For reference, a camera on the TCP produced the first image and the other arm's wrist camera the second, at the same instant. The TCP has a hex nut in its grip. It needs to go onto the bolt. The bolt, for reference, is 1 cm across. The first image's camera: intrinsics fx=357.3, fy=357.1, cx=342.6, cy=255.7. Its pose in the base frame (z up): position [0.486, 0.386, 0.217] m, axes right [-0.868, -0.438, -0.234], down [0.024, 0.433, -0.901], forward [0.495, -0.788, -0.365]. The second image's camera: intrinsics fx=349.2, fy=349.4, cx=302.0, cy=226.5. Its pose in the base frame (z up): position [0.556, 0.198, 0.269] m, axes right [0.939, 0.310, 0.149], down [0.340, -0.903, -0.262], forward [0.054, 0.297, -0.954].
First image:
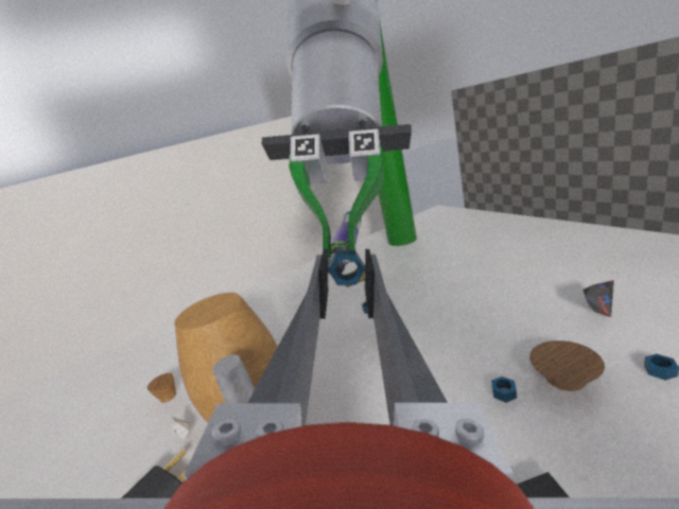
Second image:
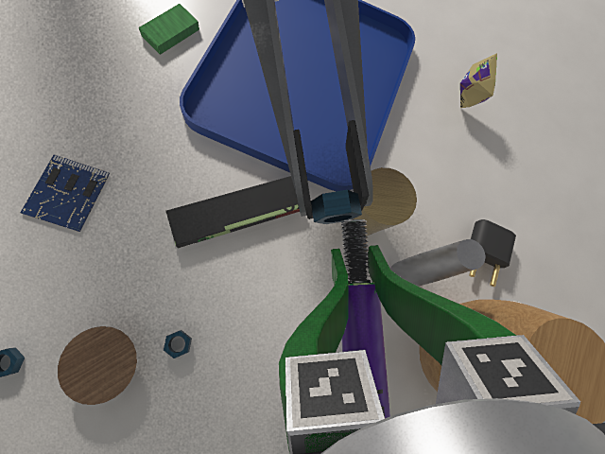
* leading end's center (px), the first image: (346, 264)
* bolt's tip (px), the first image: (335, 267)
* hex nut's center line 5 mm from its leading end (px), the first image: (346, 267)
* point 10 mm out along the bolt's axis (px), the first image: (332, 274)
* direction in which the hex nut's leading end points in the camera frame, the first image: [0.01, -0.32, 0.95]
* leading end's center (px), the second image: (337, 218)
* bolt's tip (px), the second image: (353, 221)
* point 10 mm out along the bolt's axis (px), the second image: (351, 196)
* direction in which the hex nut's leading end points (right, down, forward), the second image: [0.14, 0.97, -0.18]
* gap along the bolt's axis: 1.0 mm
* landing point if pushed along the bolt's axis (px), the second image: (338, 221)
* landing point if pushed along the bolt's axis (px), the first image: (346, 263)

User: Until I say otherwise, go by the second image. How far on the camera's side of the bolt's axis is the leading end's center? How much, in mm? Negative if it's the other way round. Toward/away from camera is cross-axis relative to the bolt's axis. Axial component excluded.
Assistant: 2.8

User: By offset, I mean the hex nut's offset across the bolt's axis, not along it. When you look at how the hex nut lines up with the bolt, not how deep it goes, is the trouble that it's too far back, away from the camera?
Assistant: No

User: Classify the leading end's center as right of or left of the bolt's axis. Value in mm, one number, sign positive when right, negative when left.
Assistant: -5.8

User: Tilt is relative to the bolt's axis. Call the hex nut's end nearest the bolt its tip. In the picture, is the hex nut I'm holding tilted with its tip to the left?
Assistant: No

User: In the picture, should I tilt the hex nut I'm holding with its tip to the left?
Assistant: Yes
